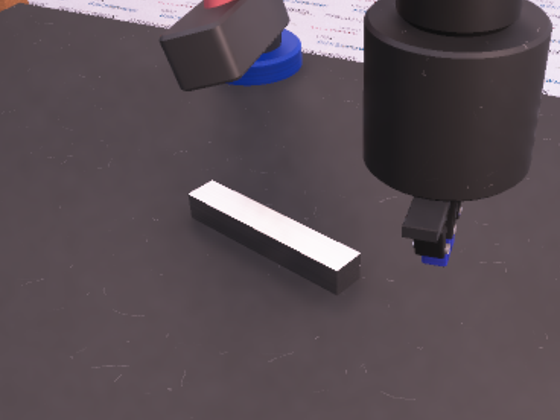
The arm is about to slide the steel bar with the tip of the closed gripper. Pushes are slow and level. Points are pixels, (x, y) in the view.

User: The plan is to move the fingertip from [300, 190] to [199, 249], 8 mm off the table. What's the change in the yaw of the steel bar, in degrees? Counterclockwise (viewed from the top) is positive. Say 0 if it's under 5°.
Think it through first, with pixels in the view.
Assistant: In the view, it goes mostly left.
The center of mass is at [270, 234].
The push's line passes above the center of mass.
Pushing left, above the center of mass, turns it counterclockwise.
Answer: 52
